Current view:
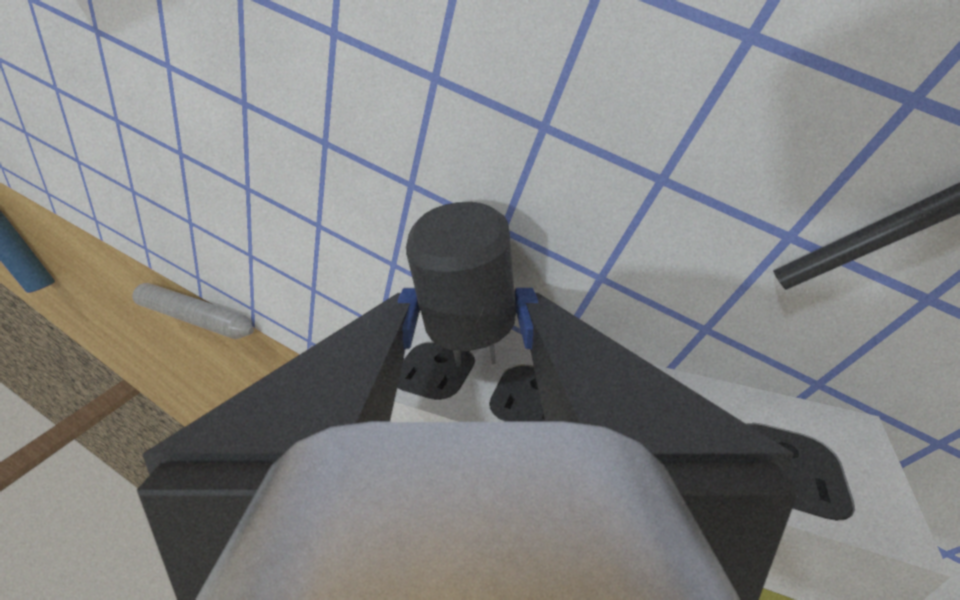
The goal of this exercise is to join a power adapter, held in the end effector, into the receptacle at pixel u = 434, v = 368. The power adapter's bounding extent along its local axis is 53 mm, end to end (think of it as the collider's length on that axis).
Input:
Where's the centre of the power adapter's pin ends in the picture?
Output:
(475, 349)

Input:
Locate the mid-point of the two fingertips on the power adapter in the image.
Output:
(467, 296)

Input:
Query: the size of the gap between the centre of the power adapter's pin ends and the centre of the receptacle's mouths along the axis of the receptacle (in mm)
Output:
2.4 mm

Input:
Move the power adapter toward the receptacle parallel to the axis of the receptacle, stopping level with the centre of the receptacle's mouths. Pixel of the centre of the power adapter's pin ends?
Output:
(476, 354)

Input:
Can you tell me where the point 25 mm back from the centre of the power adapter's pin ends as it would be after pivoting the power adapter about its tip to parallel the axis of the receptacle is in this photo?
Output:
(474, 293)

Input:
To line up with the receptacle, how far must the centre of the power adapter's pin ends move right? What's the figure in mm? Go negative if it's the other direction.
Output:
-15.7

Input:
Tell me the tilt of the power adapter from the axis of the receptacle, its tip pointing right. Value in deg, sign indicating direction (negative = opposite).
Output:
6

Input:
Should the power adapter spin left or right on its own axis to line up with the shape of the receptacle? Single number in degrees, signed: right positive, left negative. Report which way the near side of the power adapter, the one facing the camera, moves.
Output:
-22

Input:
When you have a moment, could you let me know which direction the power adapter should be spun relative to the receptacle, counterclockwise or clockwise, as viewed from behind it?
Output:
Clockwise

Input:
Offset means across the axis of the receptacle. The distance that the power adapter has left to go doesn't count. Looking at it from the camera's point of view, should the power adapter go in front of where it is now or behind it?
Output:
front

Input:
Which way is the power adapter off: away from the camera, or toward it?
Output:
away

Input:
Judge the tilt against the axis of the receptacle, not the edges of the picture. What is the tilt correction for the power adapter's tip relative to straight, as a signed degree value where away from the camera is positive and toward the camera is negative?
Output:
-5°

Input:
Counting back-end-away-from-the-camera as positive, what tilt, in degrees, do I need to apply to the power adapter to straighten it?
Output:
5 degrees

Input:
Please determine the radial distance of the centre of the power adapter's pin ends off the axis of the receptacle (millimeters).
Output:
16.8 mm
